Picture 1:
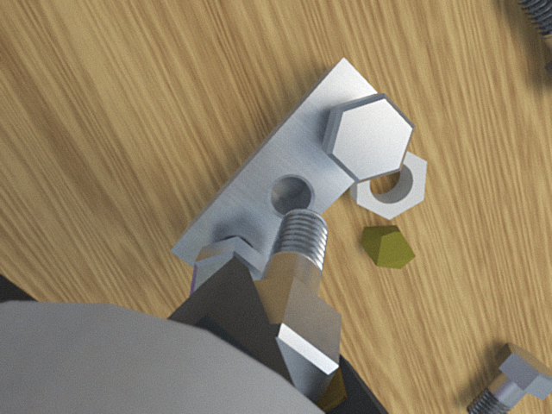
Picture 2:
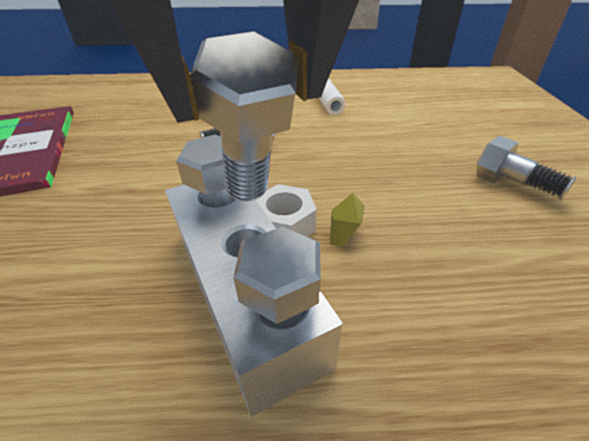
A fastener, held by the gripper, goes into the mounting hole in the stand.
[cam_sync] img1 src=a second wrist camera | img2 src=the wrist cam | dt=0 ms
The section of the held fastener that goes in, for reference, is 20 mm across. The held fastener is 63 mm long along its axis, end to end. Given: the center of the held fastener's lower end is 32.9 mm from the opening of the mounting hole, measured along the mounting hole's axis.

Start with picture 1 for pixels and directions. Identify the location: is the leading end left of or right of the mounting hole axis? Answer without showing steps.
right

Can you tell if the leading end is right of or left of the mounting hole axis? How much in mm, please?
3.6 mm right

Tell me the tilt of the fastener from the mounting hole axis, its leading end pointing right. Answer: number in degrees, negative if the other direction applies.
15

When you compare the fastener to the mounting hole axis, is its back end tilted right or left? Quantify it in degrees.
15° left

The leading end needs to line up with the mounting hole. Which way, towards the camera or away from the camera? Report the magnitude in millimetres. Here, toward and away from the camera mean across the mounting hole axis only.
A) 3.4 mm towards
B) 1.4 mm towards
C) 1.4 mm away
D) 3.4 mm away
A

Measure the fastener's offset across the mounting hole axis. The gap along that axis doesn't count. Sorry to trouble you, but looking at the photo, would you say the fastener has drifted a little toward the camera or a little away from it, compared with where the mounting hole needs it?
away

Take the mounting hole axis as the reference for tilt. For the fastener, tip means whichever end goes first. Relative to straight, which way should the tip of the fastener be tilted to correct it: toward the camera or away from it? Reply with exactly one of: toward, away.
away

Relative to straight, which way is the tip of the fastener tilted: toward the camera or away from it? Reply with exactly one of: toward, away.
toward

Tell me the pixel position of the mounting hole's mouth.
(291, 197)

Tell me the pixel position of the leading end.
(304, 227)

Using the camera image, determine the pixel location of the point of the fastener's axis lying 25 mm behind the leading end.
(293, 269)

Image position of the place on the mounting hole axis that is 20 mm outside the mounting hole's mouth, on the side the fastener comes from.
(292, 211)

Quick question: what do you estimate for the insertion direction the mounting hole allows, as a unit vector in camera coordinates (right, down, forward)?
[-0.03, -0.31, 0.95]

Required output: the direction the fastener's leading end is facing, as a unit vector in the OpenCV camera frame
[0.19, -0.51, 0.84]

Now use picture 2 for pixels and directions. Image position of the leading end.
(246, 184)

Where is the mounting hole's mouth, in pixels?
(245, 240)

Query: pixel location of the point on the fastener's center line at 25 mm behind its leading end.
(246, 147)

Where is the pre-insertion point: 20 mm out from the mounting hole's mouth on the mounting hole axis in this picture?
(240, 210)

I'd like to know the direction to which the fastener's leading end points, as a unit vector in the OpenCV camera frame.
[-0.15, 0.52, 0.84]

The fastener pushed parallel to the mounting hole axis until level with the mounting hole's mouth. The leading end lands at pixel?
(253, 236)

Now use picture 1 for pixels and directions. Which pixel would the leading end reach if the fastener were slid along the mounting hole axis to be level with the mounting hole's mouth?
(299, 203)

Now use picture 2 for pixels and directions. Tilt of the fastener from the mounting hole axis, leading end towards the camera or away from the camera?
away
